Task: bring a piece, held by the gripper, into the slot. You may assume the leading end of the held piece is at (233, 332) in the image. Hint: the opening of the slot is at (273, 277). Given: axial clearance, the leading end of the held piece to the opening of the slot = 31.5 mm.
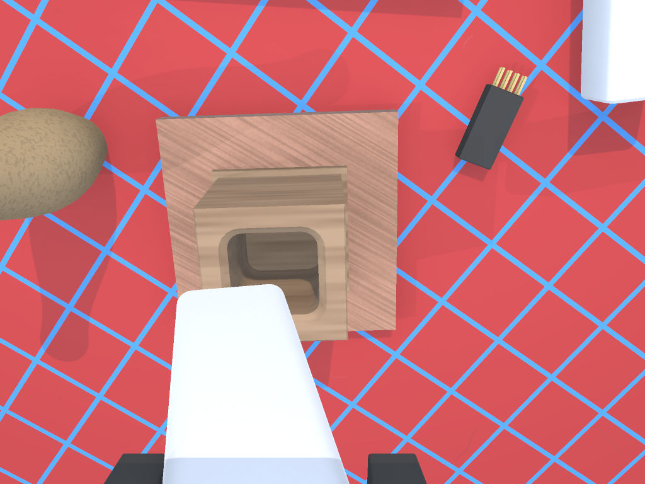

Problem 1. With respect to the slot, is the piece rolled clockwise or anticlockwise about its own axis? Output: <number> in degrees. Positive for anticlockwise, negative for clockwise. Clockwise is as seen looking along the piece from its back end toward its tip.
-1.8
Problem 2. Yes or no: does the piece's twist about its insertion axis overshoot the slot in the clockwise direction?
Yes
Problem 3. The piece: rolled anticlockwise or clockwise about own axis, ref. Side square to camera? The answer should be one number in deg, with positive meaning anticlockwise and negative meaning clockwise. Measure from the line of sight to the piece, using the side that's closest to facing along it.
-3.2
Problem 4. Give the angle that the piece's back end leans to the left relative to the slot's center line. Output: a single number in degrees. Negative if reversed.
-11.5
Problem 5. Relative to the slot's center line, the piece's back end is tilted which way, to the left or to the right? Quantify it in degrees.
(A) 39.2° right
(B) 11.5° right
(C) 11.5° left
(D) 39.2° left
B
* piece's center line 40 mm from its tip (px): (248, 461)
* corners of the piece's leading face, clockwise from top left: (180, 293), (278, 285), (281, 368), (188, 378)
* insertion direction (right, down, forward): [0.00, -0.33, 0.95]
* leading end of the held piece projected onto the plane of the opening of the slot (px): (250, 276)
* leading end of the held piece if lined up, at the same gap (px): (261, 334)
